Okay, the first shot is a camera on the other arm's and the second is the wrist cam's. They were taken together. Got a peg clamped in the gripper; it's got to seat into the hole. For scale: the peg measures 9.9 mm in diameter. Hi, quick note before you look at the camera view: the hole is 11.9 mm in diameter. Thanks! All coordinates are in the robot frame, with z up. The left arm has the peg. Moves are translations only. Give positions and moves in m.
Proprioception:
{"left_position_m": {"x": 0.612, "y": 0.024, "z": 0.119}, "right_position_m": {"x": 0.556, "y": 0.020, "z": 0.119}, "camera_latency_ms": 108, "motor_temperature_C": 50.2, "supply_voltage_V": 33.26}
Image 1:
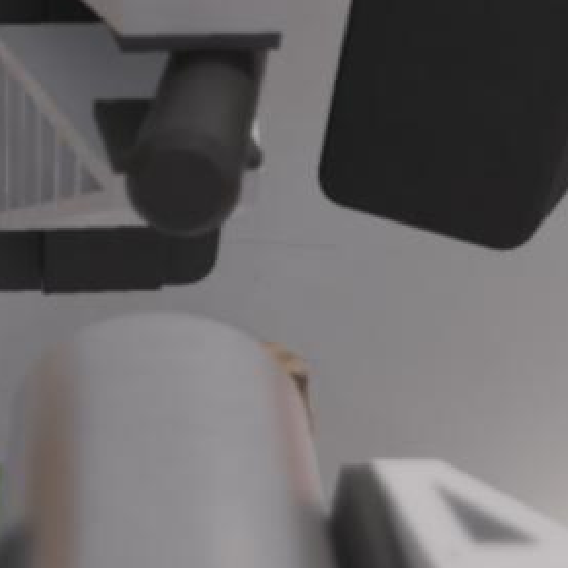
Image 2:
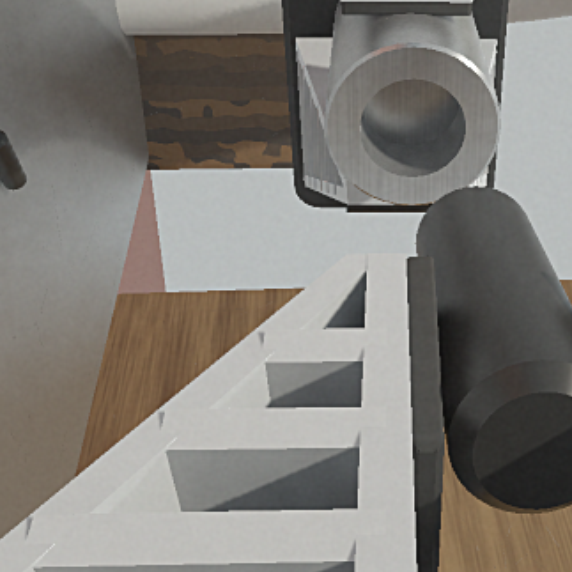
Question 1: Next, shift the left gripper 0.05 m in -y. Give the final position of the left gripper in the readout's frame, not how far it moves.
{"x": 0.612, "y": -0.026, "z": 0.119}

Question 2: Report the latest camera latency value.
108 ms
